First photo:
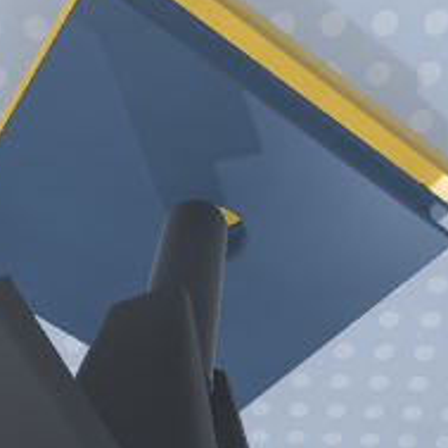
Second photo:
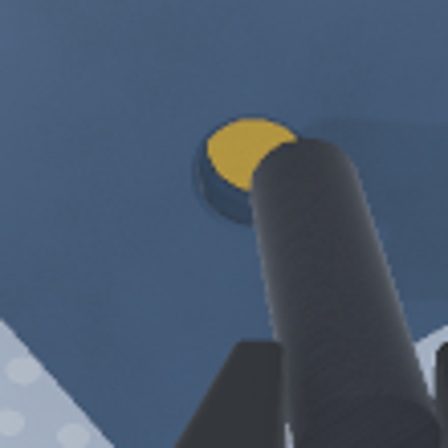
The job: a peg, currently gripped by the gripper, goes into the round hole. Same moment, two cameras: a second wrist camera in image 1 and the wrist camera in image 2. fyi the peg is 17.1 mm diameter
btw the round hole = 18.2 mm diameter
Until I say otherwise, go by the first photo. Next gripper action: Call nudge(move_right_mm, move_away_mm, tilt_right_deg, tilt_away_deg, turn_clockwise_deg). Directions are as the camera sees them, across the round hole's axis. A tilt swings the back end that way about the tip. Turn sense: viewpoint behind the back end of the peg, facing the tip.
nudge(4.8, 6.6, -2, 9, 0)

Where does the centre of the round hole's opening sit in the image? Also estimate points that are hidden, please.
(212, 235)

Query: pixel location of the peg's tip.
(195, 229)

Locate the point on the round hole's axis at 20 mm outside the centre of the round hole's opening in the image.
(202, 281)

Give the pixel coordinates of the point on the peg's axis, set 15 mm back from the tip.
(190, 256)

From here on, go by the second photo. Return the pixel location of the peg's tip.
(304, 188)

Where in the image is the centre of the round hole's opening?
(254, 176)

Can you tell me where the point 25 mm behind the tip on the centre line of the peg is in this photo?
(324, 269)

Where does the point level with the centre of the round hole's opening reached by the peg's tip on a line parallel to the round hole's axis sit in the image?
(305, 172)

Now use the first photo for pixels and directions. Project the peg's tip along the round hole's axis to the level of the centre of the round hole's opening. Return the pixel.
(199, 212)
